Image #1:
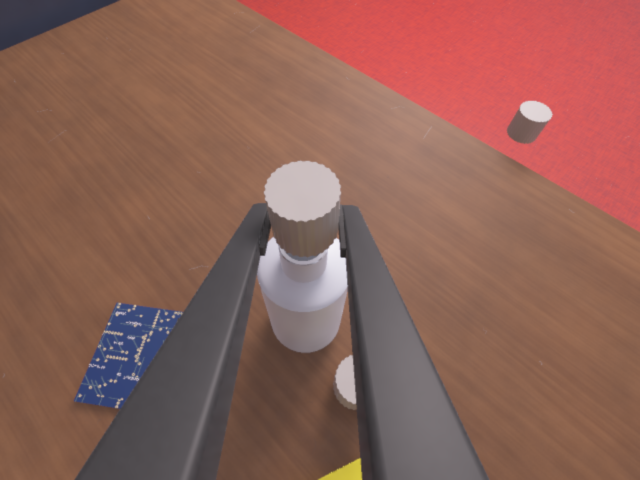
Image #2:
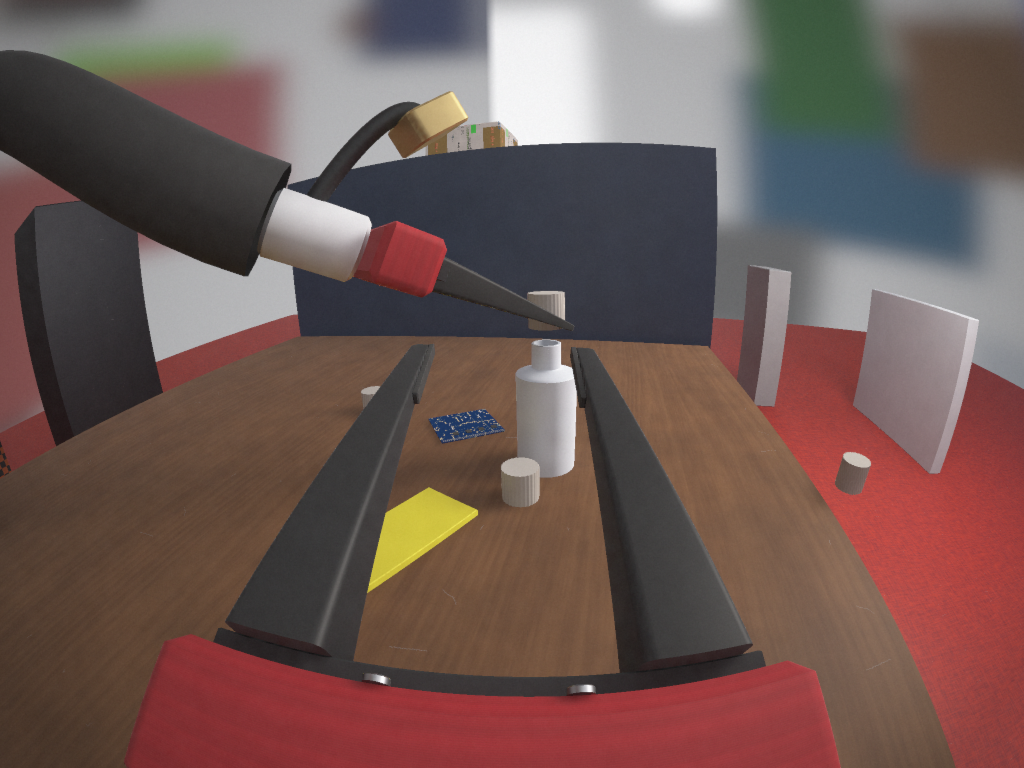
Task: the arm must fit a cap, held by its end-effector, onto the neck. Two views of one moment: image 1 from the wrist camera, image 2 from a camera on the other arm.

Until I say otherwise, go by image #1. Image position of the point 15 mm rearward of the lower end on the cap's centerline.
x=303, y=208
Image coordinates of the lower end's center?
x=305, y=228
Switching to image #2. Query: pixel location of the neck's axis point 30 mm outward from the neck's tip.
x=545, y=306
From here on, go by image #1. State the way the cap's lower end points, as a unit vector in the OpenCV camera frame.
[0.02, 0.51, 0.86]
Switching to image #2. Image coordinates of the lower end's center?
x=546, y=327
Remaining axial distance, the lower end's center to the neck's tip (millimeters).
13.2 mm
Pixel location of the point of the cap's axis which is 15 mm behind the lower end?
x=546, y=308
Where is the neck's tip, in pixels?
x=546, y=342
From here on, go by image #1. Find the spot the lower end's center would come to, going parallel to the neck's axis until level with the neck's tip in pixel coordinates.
x=305, y=242
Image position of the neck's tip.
x=303, y=242
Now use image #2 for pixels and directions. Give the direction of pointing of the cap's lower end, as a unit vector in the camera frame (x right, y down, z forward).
[0.04, 0.95, 0.30]
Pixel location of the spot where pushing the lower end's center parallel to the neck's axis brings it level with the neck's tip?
x=546, y=343
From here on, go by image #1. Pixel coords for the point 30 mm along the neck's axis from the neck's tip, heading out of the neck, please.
x=302, y=206
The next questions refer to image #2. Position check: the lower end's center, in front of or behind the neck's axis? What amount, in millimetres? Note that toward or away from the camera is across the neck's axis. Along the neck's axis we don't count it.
1.0 mm in front
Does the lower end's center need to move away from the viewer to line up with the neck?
Yes
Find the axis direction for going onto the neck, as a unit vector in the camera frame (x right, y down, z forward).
[0.03, 0.94, 0.33]
